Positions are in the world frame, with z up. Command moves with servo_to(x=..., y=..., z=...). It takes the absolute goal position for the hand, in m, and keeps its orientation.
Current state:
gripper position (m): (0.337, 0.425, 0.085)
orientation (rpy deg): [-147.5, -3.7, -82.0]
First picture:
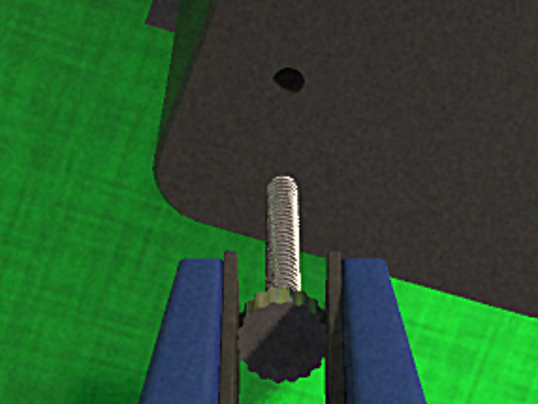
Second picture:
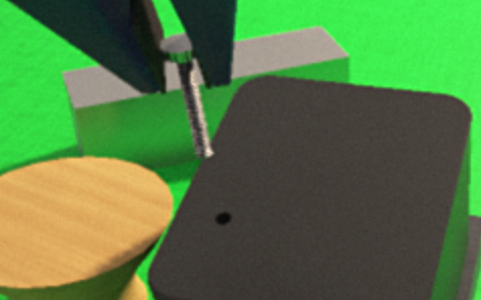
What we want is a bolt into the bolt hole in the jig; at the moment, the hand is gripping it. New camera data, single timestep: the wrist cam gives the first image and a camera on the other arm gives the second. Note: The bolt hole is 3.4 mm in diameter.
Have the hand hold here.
servo_to(x=0.337, y=0.425, z=0.085)
